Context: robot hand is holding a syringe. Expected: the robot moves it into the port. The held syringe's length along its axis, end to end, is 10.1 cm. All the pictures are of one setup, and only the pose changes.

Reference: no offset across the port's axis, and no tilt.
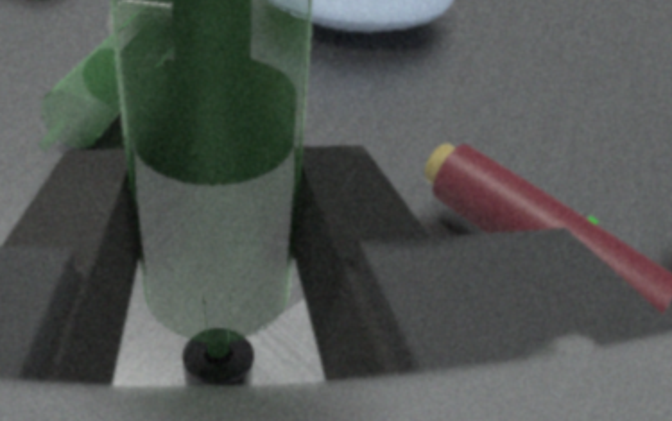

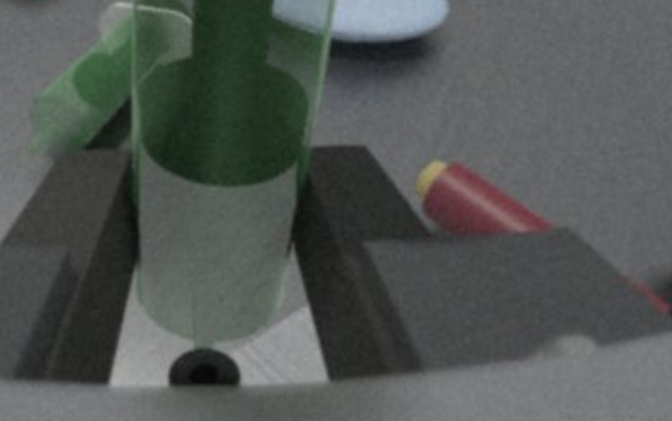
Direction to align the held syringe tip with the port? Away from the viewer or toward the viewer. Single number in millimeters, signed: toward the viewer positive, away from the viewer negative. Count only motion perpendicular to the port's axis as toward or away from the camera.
+3
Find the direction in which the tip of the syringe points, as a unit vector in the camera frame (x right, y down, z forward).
[-0.06, 0.84, 0.54]

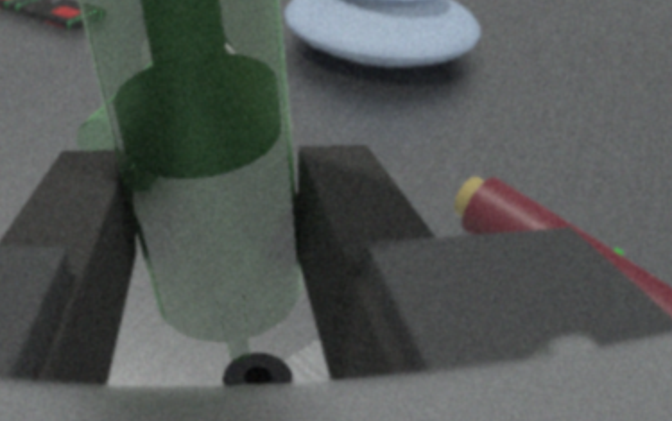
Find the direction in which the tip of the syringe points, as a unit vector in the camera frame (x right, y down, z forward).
[0.13, 0.86, 0.50]

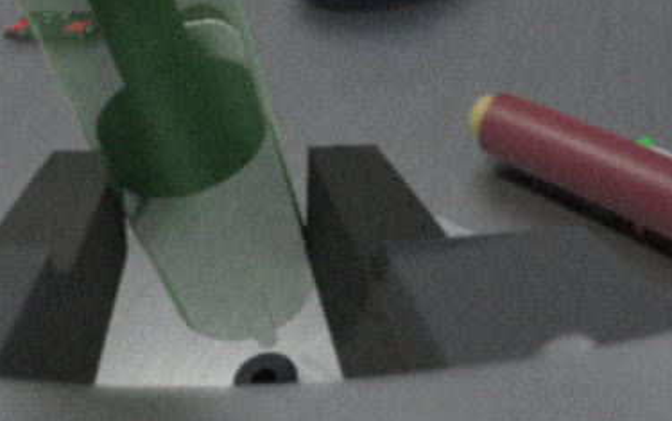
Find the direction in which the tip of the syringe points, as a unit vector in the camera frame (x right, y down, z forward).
[0.28, 0.79, 0.55]

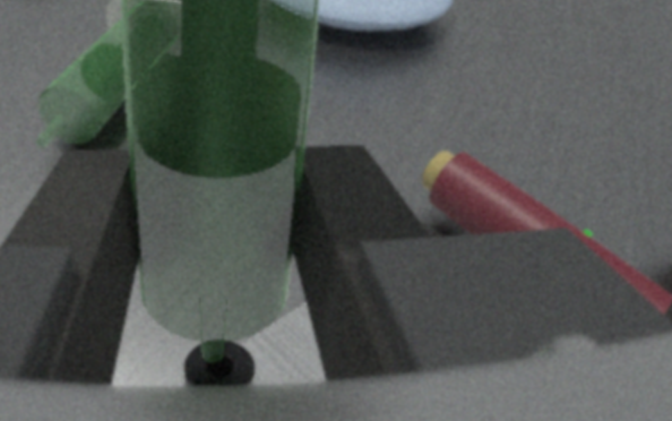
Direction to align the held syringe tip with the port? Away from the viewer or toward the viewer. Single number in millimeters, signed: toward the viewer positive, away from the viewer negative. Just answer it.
0
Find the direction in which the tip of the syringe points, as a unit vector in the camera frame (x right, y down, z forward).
[-0.02, 0.86, 0.51]

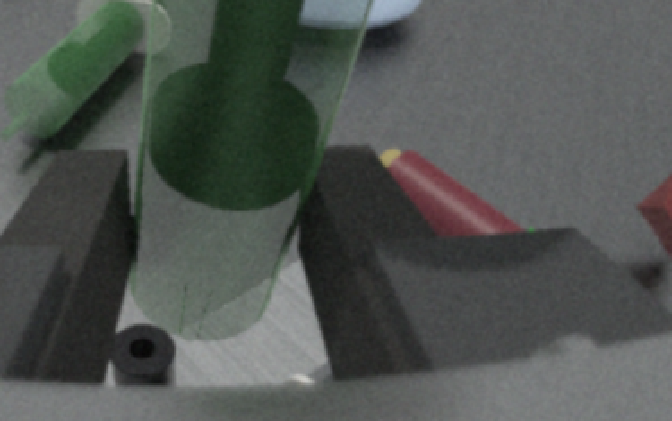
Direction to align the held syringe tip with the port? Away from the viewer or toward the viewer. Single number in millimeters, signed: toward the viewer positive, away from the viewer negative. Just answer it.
-2
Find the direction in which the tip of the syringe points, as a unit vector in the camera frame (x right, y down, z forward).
[-0.14, 0.76, 0.64]

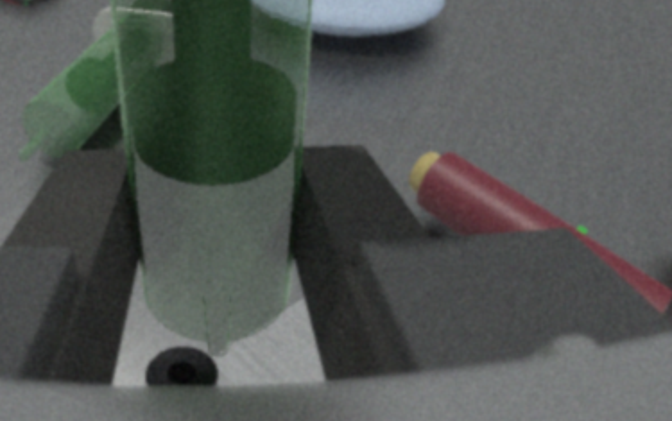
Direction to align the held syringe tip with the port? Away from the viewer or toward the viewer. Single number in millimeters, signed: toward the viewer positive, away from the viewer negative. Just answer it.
+3
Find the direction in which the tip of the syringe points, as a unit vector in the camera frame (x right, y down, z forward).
[0.02, 0.84, 0.54]

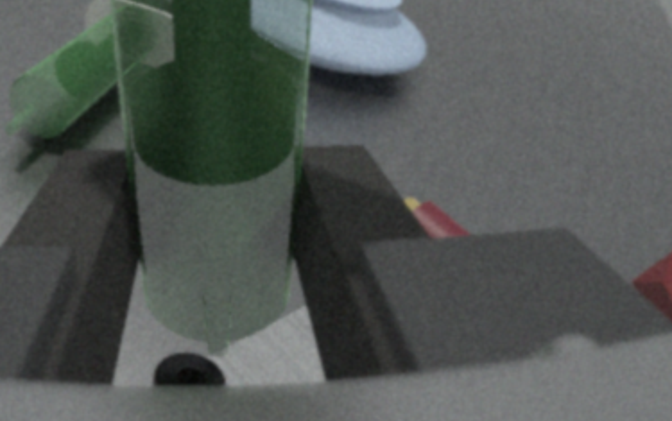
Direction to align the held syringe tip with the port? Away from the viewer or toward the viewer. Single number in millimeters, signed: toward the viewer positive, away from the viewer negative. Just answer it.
+5
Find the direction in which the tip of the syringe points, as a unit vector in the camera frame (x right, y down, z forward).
[0.02, 0.84, 0.54]
